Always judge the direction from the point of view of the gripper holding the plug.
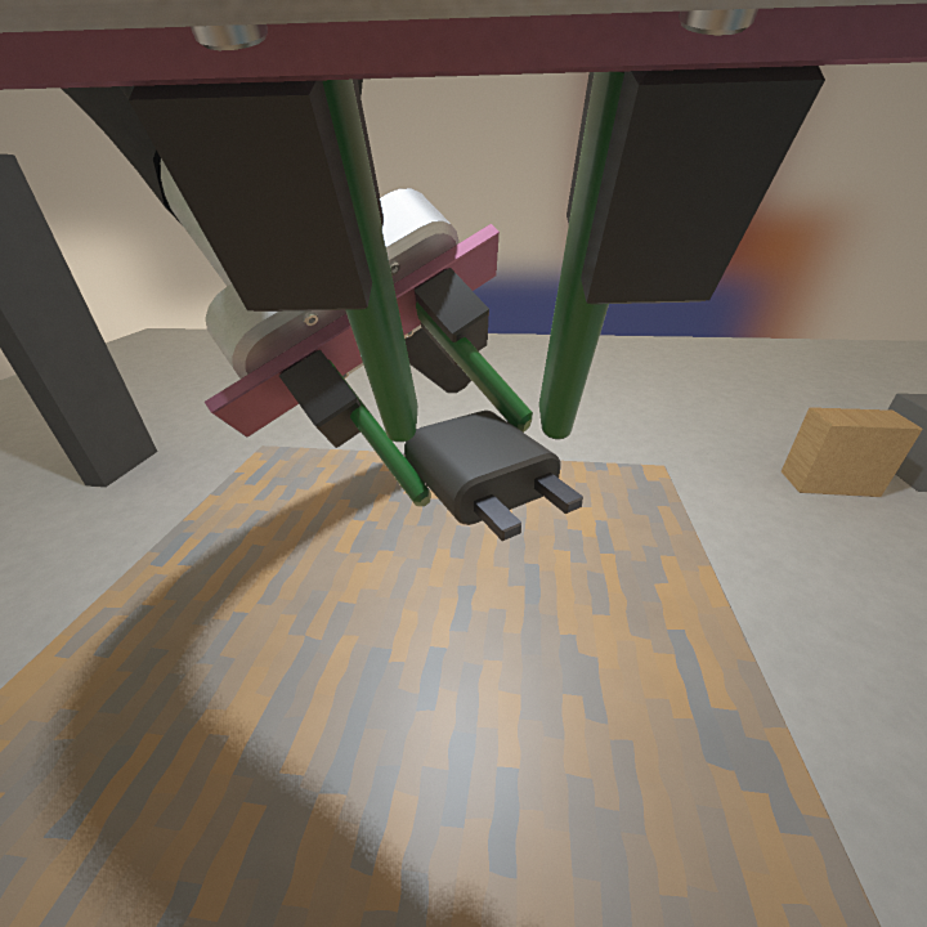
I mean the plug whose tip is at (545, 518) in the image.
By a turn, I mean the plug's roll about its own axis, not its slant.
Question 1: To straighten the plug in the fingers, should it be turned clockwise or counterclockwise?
Clockwise
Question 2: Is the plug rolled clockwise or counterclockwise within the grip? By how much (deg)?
Counterclockwise, 23°
